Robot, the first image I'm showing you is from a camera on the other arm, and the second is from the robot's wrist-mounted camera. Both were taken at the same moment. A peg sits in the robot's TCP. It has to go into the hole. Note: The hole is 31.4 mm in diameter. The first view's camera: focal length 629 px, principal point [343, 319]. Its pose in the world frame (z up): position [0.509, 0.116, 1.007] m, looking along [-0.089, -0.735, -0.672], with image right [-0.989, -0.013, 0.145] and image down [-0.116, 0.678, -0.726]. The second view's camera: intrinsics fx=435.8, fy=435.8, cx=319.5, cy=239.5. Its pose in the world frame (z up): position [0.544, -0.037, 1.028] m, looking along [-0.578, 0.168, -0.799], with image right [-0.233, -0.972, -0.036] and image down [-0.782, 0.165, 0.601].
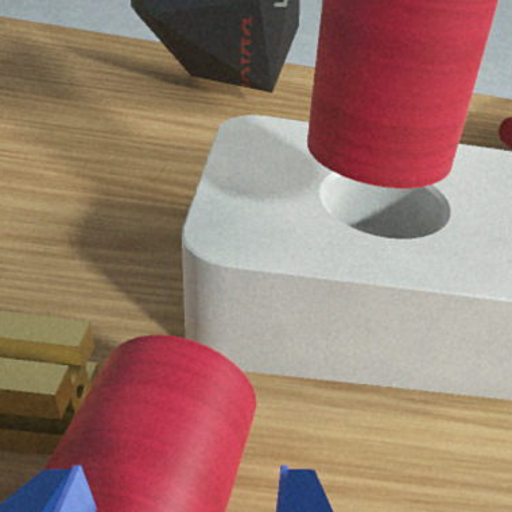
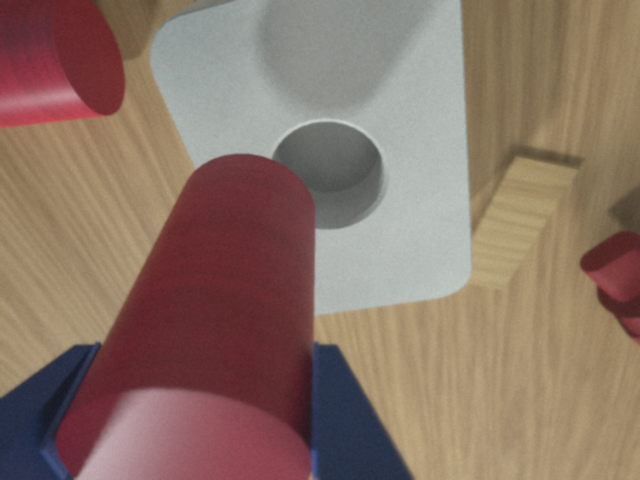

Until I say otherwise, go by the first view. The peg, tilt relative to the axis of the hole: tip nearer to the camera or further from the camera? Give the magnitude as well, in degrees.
Nearer, 2°

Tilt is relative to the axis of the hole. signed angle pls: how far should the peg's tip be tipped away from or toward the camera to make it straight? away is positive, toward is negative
+2°

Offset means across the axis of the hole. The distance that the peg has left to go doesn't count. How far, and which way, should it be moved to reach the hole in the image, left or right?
3.6 mm right

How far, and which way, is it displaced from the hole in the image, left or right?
3.6 mm left

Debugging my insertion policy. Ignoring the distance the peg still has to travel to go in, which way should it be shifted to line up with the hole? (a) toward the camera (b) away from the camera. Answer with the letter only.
b
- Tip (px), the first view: [380, 151]
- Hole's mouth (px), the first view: [385, 199]
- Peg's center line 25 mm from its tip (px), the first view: [404, 26]
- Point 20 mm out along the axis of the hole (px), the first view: [402, 126]
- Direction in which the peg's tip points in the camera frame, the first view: [-0.14, 0.75, 0.64]
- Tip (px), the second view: [248, 215]
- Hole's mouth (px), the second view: [326, 178]
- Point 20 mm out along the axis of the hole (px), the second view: [324, 220]
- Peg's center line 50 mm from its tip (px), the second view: [200, 413]
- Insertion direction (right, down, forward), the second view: [0.04, -0.60, 0.80]
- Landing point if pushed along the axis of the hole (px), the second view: [261, 171]
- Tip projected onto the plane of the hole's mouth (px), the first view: [363, 234]
